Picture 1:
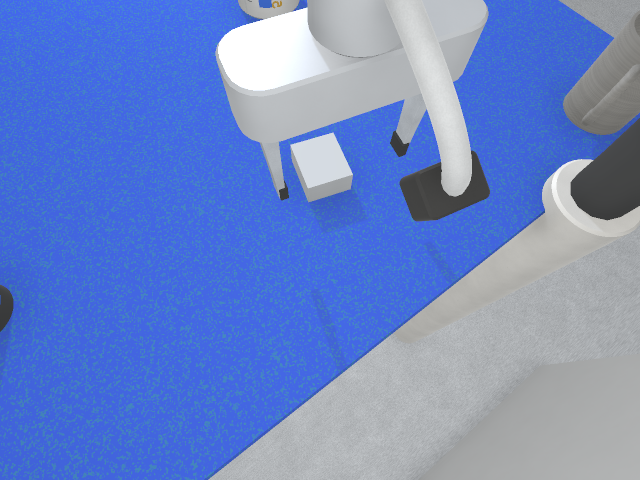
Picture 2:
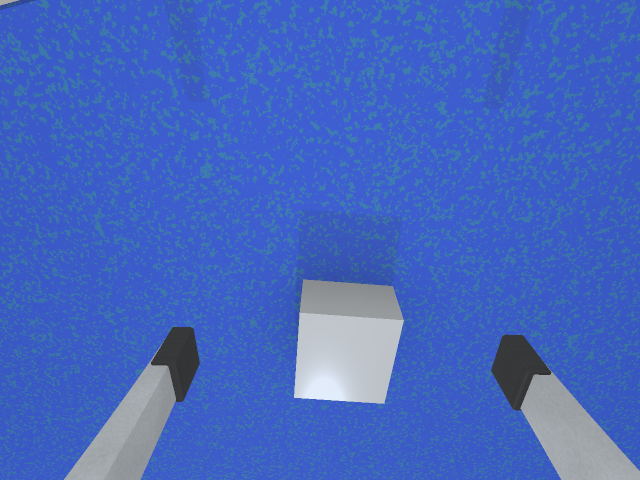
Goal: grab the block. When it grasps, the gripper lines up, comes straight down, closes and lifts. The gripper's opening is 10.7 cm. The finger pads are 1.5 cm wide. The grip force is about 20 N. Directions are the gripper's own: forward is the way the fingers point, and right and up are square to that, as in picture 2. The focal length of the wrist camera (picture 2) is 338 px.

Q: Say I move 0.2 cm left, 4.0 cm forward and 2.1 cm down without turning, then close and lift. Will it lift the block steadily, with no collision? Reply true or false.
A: true

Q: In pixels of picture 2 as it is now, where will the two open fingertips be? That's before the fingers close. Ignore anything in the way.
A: (227, 321) and (445, 326)
